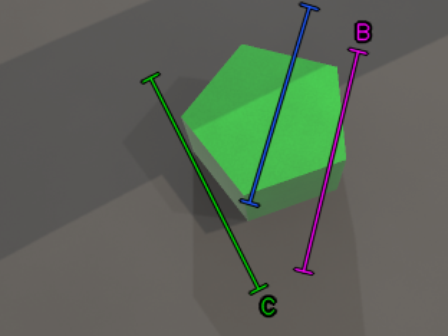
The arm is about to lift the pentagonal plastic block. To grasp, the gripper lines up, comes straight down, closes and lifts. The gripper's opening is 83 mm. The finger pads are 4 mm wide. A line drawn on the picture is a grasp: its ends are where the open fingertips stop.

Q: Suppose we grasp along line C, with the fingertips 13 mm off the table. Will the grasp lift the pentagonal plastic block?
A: No
